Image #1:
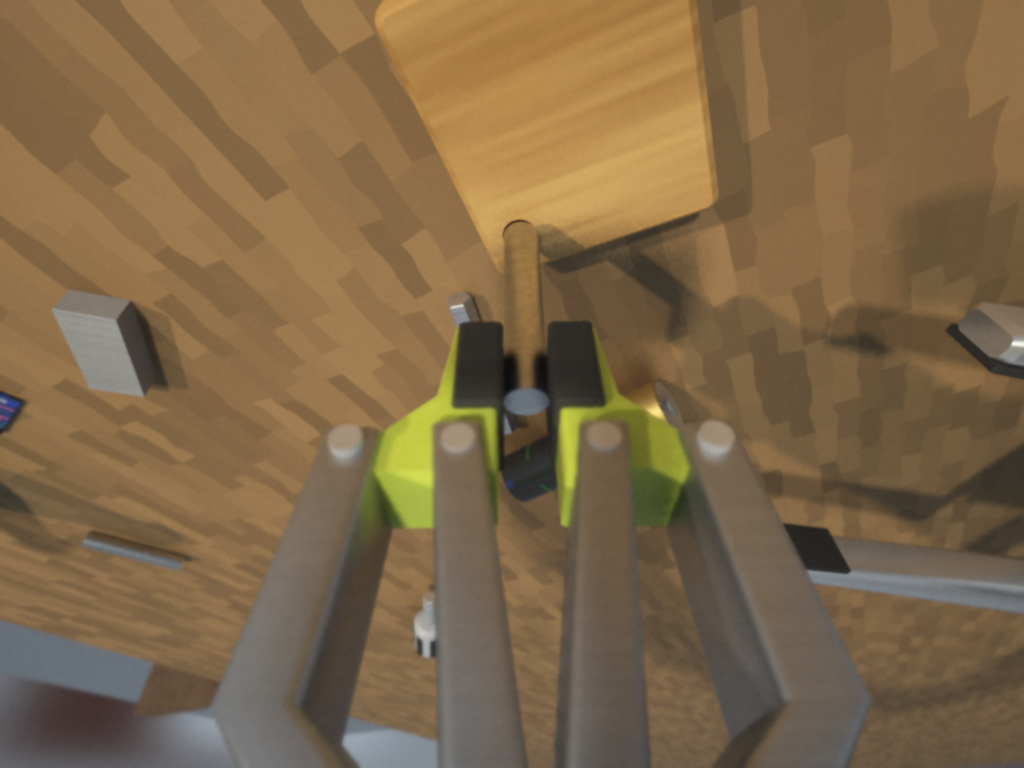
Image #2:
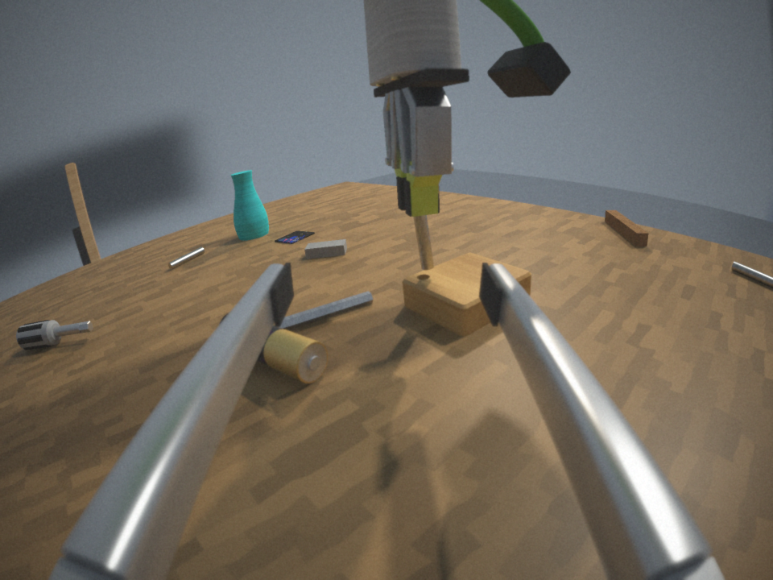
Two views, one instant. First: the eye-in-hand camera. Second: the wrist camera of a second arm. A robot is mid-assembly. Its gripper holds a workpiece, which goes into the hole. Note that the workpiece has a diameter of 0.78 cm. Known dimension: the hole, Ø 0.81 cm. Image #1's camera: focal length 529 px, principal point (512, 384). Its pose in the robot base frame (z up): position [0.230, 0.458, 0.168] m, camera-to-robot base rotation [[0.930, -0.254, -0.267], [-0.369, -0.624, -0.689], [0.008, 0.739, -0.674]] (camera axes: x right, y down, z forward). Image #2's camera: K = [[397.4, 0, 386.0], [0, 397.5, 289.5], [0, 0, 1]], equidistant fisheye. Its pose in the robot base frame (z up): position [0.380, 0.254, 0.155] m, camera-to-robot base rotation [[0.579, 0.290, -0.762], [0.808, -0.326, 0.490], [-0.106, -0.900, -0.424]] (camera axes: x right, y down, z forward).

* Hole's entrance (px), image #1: (519, 234)
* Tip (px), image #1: (521, 236)
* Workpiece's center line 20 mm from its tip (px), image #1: (523, 297)
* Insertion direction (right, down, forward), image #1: [-0.01, -0.74, 0.67]
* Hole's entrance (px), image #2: (423, 277)
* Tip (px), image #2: (427, 267)
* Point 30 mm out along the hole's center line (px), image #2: (419, 229)
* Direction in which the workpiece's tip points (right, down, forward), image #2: [0.18, 0.88, 0.44]
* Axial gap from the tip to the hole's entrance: 5.8 mm
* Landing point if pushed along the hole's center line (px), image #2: (428, 276)
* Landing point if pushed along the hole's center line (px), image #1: (520, 222)
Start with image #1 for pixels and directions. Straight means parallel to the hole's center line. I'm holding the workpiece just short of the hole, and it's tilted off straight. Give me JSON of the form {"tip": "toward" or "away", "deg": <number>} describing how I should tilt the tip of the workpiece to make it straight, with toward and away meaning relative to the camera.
{"tip": "away", "deg": 4}
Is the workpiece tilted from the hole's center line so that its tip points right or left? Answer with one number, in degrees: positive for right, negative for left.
0
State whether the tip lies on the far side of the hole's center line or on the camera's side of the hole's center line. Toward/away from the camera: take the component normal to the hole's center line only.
Camera's side
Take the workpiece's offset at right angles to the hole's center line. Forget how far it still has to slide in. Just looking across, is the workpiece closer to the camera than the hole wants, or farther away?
closer
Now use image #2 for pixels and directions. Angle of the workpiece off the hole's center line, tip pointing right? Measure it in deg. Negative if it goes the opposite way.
4
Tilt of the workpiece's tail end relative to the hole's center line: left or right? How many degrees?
4° left
